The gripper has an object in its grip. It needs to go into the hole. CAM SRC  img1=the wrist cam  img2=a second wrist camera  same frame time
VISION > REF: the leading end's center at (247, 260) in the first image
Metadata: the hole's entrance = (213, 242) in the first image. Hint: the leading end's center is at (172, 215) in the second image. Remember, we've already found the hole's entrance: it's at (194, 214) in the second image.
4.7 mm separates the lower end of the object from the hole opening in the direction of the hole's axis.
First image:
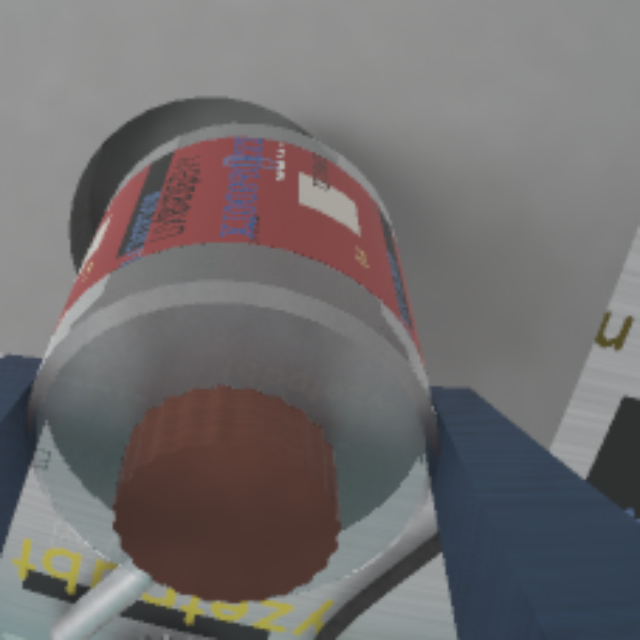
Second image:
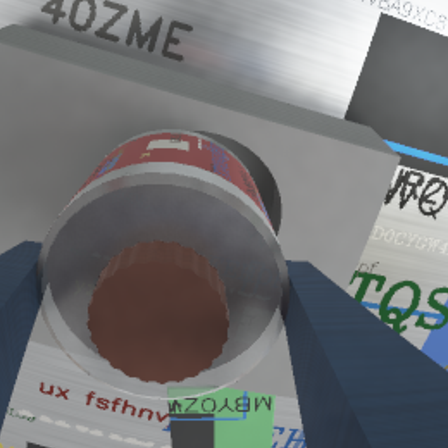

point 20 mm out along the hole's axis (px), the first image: (204, 278)
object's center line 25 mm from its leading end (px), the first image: (241, 327)
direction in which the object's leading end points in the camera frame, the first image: [-0.09, -0.31, 0.95]
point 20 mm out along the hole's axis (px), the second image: (193, 242)
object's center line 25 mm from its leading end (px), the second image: (168, 242)
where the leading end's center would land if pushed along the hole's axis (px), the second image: (172, 209)
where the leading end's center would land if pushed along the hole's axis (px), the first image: (248, 252)

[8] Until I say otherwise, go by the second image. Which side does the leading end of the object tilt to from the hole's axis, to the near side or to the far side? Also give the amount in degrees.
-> far side, 8 deg

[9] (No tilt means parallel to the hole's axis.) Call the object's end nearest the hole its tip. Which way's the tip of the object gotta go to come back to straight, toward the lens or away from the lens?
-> Toward

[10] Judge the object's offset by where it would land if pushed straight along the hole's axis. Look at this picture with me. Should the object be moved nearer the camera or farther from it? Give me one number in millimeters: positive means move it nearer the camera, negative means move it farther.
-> -1.4 mm

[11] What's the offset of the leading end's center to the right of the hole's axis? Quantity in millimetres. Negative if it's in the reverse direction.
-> -7.2

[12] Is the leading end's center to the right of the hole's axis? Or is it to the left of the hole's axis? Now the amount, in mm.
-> left, 7.2 mm
